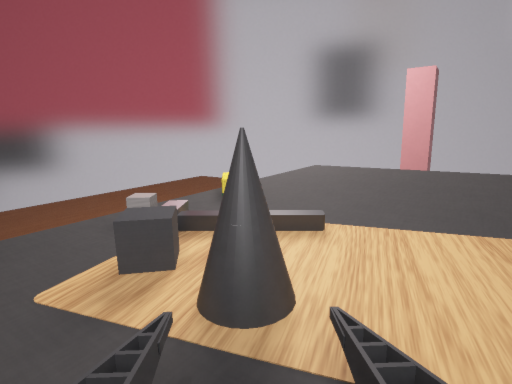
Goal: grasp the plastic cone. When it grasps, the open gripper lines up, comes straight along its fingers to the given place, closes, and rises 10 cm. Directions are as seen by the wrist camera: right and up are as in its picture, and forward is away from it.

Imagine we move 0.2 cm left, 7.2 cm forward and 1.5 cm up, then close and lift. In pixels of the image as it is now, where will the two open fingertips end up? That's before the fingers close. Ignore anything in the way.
(197, 254) and (302, 251)

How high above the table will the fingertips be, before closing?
3.2 cm

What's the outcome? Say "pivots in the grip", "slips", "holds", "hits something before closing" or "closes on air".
holds
